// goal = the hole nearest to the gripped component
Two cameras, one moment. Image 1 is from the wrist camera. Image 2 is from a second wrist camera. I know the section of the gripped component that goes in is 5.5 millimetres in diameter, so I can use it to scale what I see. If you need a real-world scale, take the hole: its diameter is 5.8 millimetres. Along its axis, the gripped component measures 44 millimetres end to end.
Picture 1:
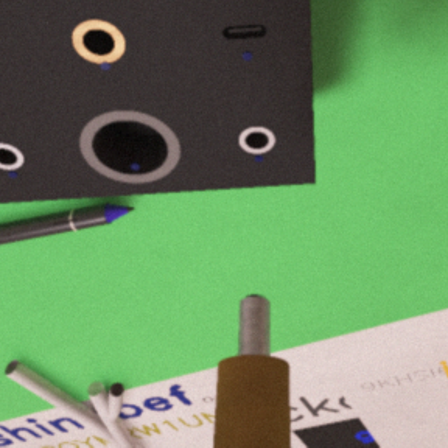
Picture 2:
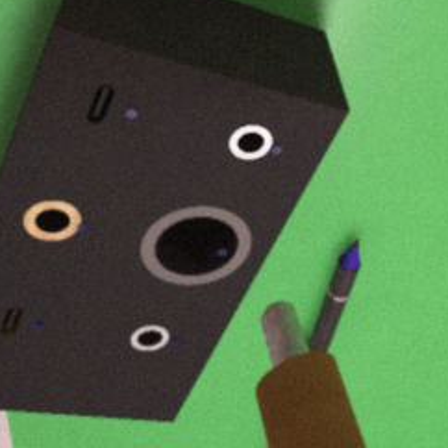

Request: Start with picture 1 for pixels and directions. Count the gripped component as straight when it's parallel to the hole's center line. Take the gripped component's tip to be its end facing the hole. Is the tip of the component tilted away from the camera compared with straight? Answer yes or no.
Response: no
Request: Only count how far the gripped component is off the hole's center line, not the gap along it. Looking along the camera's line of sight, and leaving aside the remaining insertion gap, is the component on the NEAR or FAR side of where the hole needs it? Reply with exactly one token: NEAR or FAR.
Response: FAR
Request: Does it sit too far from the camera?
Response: Yes.
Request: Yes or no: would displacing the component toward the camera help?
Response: Yes
